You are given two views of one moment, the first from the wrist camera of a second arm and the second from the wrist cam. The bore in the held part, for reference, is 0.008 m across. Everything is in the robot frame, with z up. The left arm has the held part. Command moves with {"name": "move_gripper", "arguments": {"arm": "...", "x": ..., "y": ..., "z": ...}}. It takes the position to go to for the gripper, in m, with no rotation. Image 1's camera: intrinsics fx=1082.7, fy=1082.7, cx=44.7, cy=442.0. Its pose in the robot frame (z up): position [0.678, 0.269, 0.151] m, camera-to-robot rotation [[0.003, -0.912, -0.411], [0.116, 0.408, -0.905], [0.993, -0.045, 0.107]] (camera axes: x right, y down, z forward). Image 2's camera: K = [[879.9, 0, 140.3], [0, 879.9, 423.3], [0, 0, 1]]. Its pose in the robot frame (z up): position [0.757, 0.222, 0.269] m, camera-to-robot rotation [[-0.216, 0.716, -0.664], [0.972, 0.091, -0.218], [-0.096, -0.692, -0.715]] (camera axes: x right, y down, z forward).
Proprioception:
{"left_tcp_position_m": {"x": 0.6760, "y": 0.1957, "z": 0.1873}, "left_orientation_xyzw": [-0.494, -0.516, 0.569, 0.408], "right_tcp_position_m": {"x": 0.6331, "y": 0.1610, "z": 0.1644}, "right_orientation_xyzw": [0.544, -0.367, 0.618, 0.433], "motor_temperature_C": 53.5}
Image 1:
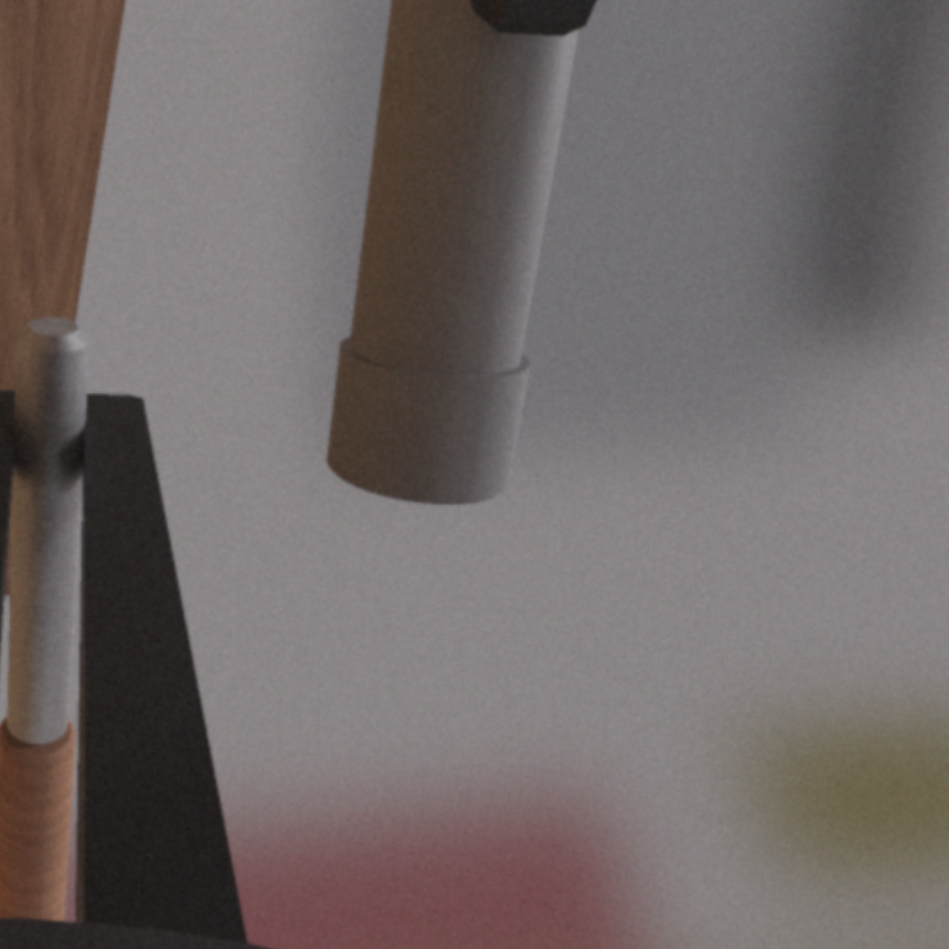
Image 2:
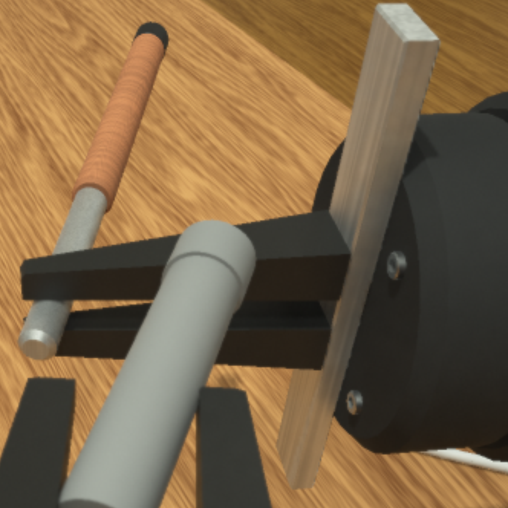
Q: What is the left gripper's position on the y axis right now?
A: 0.1957 m
